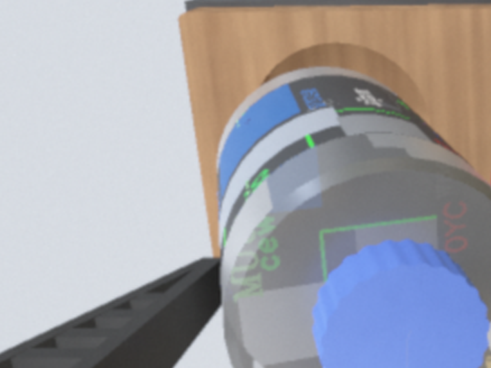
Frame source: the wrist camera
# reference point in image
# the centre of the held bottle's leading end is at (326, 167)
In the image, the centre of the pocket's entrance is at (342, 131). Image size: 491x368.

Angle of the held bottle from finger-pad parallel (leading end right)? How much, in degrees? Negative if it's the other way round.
-22

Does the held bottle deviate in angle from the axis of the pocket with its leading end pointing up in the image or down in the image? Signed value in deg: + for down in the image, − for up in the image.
-1

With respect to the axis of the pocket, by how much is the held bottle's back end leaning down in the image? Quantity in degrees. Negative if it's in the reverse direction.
+1

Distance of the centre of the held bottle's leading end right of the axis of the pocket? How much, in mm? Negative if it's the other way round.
0

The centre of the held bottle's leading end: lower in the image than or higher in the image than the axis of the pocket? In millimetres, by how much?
0 mm

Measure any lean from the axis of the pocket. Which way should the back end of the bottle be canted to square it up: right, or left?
It should be canted left.

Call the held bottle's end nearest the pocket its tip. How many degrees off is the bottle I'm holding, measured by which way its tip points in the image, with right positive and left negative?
-14°

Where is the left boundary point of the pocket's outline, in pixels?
(251, 134)

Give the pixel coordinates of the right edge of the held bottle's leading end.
(419, 157)

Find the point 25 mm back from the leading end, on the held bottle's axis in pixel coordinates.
(337, 191)

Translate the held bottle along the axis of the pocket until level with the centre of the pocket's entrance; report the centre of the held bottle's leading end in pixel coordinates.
(341, 131)
